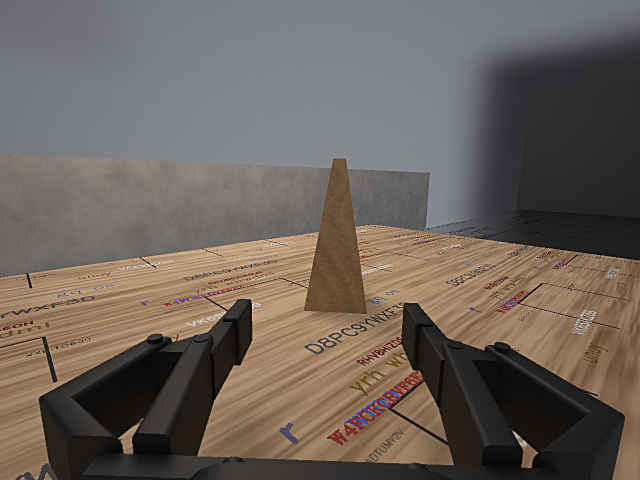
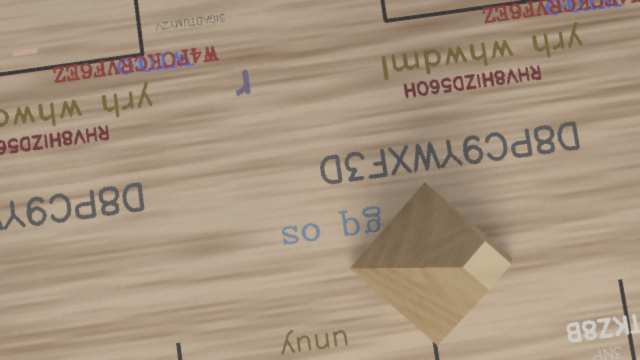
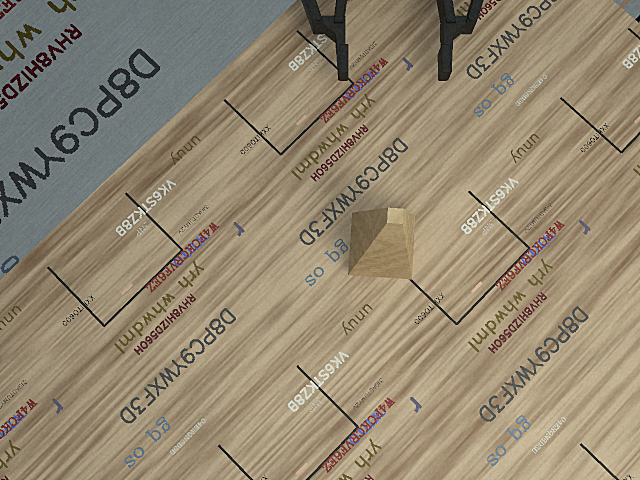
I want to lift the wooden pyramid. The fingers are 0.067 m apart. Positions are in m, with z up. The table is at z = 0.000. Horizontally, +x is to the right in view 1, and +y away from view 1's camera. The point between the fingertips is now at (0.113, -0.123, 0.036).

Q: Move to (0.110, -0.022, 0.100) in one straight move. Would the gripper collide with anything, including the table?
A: No.

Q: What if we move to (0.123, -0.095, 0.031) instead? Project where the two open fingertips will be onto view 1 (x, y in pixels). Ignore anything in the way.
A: (282, 308) and (407, 310)

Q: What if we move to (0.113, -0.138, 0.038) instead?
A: (244, 333) and (411, 337)

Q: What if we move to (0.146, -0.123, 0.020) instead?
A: (325, 353) and (472, 357)

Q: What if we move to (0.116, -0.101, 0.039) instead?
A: (267, 296) and (397, 299)

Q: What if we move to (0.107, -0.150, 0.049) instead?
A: (219, 319) and (405, 323)

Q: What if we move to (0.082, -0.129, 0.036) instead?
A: (178, 324) and (333, 328)

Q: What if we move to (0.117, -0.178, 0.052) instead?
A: (224, 352) and (470, 358)

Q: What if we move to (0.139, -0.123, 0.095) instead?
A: (309, 188) and (472, 190)
